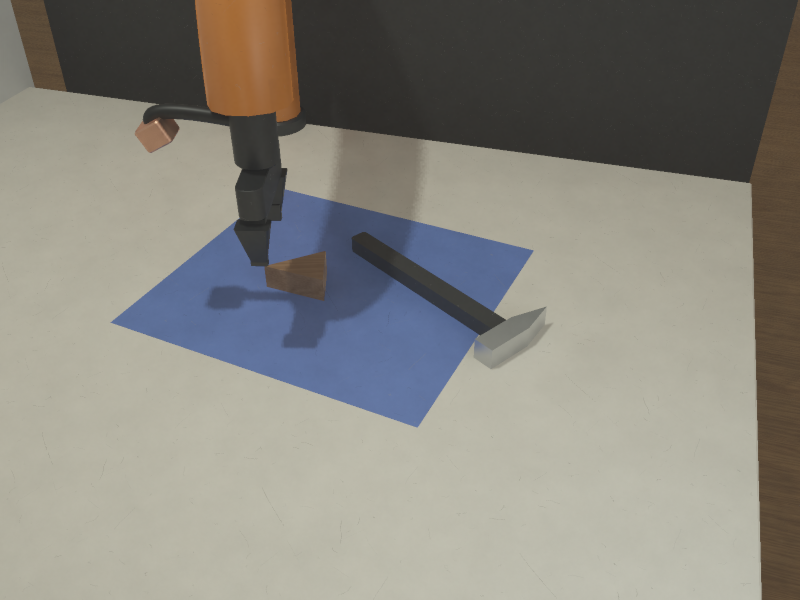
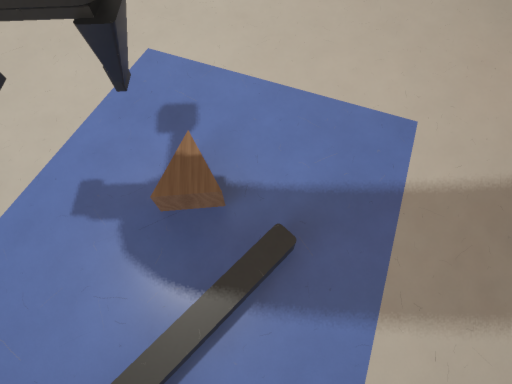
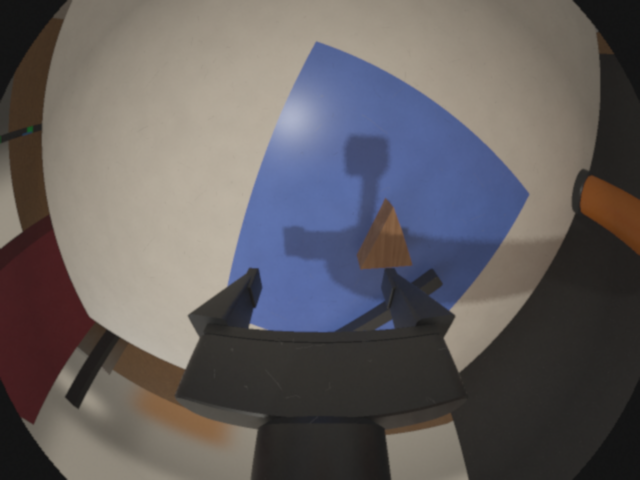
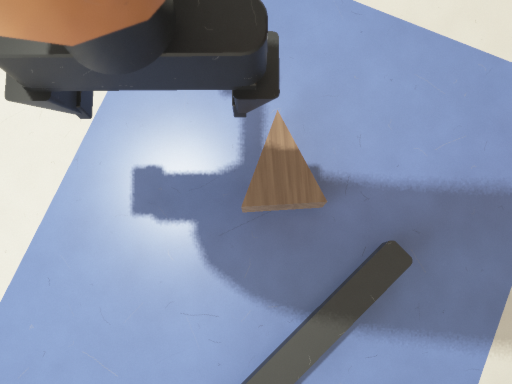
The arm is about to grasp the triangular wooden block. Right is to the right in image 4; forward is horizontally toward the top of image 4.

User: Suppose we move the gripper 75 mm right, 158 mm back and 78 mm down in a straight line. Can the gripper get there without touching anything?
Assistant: Yes
